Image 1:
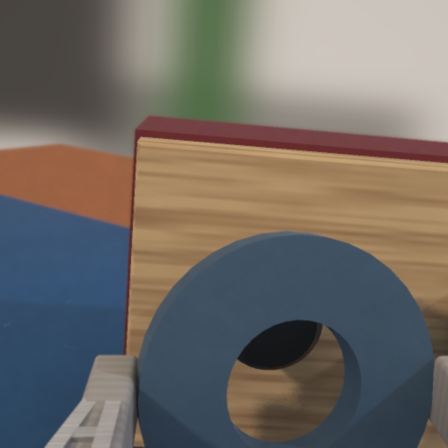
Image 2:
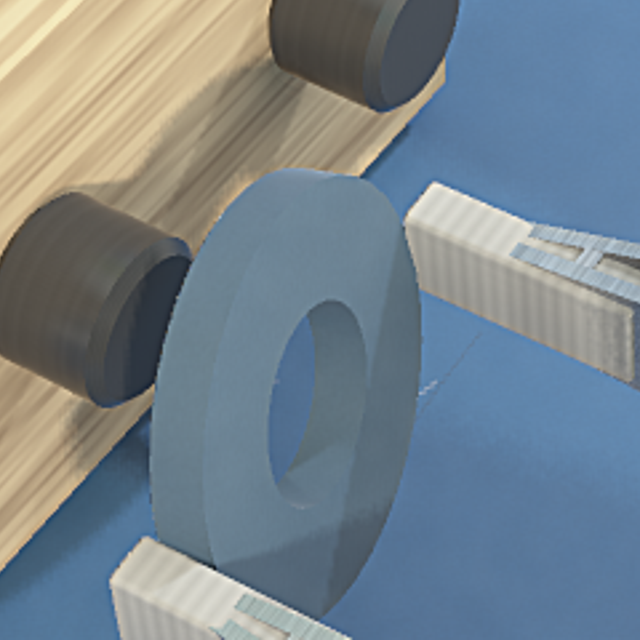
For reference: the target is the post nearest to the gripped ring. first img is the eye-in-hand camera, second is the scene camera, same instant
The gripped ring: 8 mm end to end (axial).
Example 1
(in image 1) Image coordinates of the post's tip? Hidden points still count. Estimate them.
(272, 326)

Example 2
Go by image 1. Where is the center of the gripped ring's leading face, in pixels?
(283, 376)

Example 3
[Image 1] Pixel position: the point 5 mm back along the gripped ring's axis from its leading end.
(291, 385)

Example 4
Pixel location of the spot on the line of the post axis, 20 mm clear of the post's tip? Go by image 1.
(285, 373)

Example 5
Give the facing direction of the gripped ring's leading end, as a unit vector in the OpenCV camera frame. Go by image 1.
[-0.24, -0.05, 0.97]

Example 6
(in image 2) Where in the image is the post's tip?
(151, 328)

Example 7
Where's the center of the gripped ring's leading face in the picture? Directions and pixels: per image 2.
(265, 394)

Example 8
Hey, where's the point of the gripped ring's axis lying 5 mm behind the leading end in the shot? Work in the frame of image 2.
(300, 401)

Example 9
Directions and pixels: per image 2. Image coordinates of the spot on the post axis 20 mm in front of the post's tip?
(281, 392)

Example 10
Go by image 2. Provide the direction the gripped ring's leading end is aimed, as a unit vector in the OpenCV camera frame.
[-0.89, -0.10, 0.45]

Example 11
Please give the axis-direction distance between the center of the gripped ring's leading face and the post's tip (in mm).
17.4

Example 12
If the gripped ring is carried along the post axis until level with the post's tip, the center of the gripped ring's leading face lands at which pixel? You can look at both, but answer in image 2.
(153, 339)

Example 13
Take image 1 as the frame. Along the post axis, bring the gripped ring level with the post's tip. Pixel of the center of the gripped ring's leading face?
(272, 336)

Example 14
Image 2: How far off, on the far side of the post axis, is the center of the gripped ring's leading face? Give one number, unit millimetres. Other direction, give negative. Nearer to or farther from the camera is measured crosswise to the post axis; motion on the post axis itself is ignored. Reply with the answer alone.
1.9

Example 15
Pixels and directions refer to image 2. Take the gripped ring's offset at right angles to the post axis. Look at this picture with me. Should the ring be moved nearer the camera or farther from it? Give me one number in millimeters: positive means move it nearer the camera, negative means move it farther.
+1.9 mm

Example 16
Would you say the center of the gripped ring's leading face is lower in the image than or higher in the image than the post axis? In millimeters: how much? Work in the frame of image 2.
1.1 mm lower

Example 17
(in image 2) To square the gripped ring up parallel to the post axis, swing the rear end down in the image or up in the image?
down

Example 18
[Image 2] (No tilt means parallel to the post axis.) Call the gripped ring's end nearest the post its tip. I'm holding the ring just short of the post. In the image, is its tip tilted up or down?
Down

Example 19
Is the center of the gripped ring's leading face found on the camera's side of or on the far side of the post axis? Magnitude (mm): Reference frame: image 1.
2.2 mm to the far side

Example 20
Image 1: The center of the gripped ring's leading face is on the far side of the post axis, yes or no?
yes

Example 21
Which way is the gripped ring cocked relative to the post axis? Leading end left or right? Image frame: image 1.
left

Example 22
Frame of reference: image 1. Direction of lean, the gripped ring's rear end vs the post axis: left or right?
right
